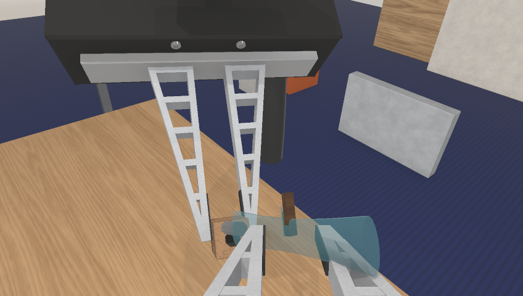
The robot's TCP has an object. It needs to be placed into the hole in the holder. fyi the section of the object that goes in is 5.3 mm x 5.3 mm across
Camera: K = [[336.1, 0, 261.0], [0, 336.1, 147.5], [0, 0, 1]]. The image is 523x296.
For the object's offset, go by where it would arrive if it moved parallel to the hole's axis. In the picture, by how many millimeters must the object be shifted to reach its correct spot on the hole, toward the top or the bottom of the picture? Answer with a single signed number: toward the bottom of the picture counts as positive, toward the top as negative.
+5.8 mm
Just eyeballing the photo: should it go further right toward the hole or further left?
It should go further right.
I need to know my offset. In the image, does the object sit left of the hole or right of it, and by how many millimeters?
Left of it, 3.8 mm
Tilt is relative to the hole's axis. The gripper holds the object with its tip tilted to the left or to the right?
The tip is tilted to the left.
